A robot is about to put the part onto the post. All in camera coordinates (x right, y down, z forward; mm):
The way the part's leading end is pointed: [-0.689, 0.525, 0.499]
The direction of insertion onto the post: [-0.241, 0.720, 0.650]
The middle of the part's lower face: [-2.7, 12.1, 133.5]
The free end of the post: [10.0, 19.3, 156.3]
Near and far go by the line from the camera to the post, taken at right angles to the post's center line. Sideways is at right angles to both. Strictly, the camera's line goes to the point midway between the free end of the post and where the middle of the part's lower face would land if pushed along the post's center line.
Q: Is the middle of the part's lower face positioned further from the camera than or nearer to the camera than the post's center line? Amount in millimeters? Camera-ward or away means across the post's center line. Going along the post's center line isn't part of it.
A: 16.7 mm nearer
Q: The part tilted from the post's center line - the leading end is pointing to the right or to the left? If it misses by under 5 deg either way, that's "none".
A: Left
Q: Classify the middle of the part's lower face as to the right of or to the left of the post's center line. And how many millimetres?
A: 12.9 mm left
